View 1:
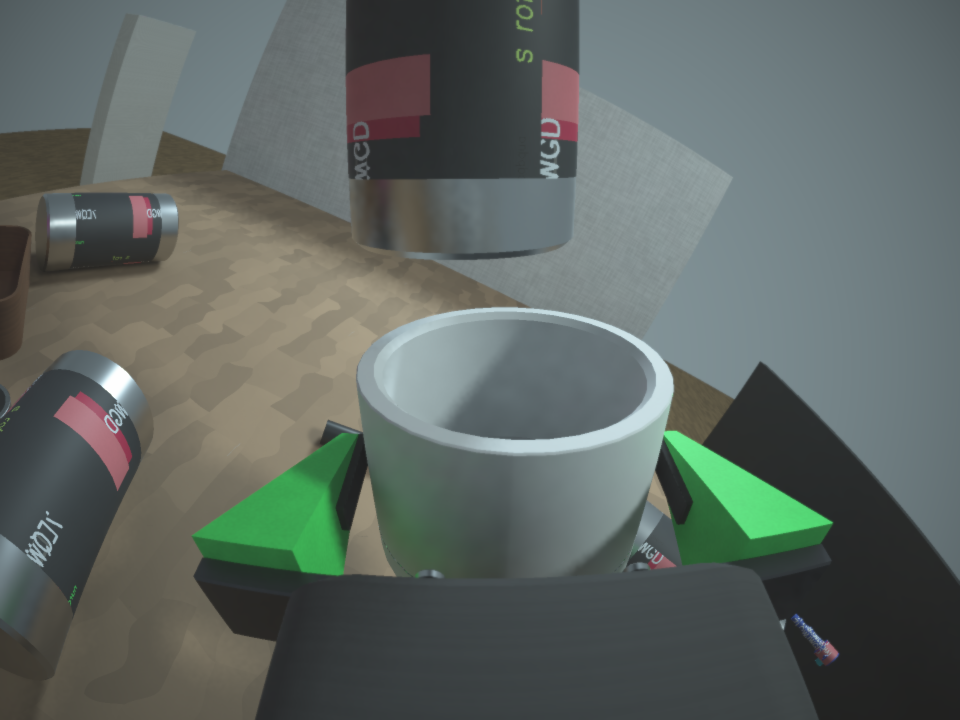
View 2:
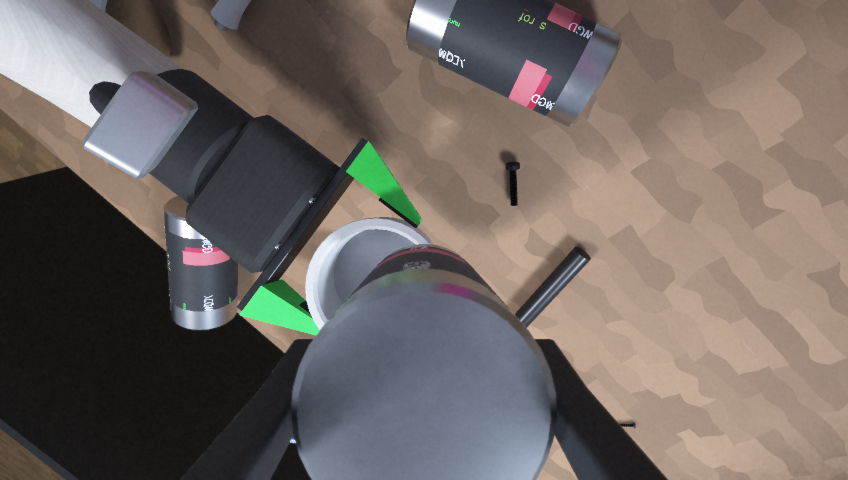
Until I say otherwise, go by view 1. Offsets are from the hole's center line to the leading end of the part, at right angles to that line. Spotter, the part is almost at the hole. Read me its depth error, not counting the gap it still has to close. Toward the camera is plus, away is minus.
-23.7 mm
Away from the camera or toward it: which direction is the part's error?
Away from the camera.
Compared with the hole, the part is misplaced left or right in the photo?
Left
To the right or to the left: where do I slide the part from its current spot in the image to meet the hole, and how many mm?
To the right, 14.6 mm
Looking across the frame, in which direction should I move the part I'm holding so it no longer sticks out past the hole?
To the right.
